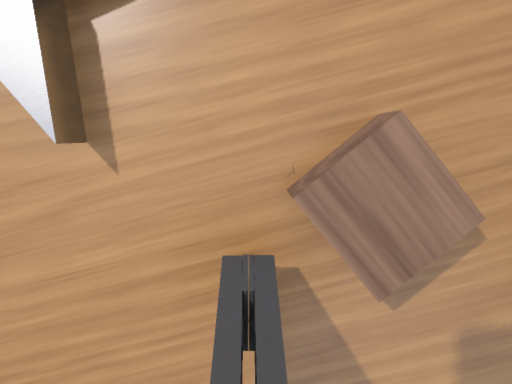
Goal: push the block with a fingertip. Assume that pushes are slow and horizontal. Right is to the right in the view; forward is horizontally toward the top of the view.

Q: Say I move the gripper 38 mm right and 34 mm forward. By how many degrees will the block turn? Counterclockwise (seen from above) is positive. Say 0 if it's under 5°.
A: -40

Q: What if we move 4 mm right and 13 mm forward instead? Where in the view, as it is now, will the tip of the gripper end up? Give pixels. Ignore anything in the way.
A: [259, 245]

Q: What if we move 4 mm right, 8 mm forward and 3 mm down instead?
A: [260, 257]

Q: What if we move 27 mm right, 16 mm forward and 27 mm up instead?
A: [349, 257]

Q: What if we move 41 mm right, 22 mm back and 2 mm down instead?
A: [367, 343]
